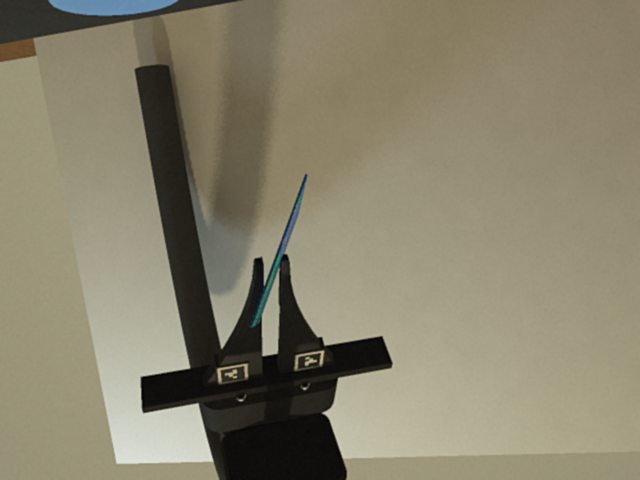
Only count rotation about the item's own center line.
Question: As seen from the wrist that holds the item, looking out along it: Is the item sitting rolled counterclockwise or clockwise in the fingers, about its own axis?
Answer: counterclockwise
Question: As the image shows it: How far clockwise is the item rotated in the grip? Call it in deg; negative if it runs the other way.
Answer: 28.1
